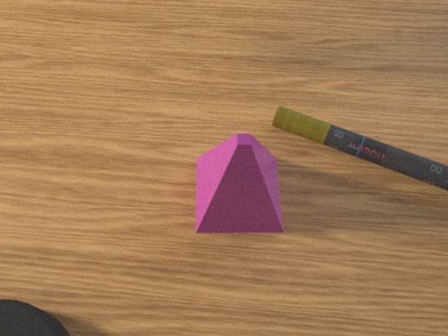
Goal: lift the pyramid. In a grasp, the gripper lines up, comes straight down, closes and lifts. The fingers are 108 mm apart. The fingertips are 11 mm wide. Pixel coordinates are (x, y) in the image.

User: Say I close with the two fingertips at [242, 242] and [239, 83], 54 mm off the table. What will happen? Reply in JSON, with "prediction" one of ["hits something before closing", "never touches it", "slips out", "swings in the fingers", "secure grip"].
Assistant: {"prediction": "secure grip"}
